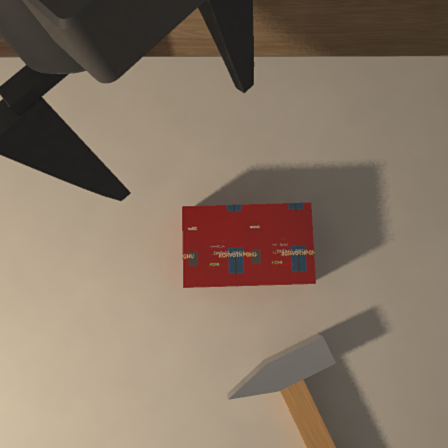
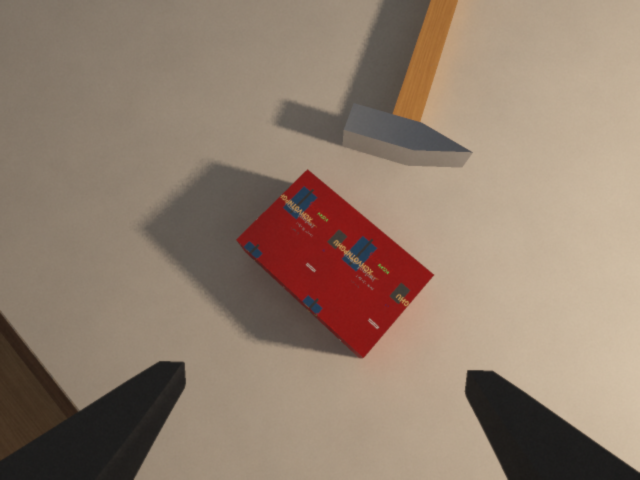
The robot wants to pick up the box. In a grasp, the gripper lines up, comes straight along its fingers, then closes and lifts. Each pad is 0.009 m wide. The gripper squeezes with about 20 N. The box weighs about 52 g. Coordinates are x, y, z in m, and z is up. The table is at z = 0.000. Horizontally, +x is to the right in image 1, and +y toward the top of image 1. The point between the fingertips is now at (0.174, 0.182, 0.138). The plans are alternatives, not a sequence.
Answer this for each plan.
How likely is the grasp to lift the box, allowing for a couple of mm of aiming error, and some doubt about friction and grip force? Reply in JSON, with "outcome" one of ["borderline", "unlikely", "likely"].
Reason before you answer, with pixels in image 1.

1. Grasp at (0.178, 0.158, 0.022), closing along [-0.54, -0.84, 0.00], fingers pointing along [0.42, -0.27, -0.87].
Open fingertips: (171, 257) and (229, 169)
Their height above the table: 0.022 m
Way in: clear.
The fingers overlap it by 0.011 m from their tips.
They only catch its edge, so the first finger pushes it aside.
Answer: {"outcome": "unlikely"}

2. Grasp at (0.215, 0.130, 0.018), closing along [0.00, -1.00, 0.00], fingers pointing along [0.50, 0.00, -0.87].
Open fingertips: (246, 300) and (245, 194)
Their height above the table: 0.018 m
Way in: clear.
The fingers overlap it by 0.016 m from their tips.
Width at the pads: 0.065 m
Once gripped, the pads press on it head-on.
Weight: about 52 g
Center of mass: (247, 246)
The pads can hold that.
Answer: {"outcome": "likely"}
